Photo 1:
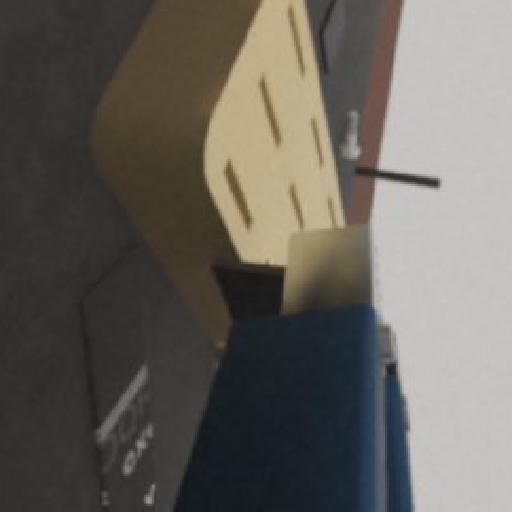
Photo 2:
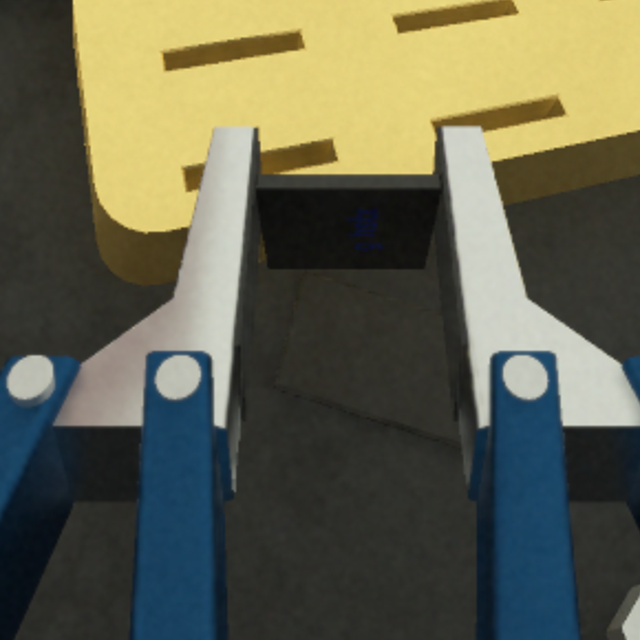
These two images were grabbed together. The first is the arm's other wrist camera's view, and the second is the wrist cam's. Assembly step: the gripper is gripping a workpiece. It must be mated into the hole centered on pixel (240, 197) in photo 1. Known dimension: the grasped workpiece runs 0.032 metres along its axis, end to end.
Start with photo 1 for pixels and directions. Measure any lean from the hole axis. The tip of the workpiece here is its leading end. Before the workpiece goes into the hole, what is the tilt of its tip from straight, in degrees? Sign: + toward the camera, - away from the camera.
-9.2°
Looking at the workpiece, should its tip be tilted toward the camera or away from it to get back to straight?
toward
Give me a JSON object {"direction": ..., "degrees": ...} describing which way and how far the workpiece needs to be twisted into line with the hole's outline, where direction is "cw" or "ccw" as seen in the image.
{"direction": "ccw", "degrees": 15.7}
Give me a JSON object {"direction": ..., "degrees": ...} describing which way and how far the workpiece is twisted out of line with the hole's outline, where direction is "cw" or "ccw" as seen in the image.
{"direction": "cw", "degrees": 15.7}
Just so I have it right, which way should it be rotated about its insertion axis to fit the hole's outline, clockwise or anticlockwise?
Anticlockwise
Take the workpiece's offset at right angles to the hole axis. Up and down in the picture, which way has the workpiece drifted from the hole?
Down
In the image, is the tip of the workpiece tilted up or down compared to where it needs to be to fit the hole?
down
